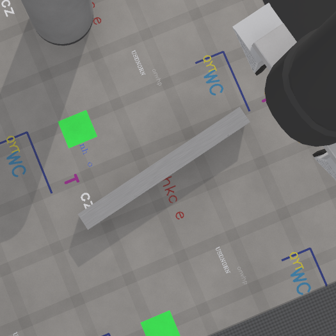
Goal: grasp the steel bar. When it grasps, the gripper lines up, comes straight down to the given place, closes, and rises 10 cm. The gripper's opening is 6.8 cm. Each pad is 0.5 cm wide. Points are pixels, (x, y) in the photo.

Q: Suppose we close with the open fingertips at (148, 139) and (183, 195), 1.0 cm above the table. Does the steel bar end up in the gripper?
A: Yes
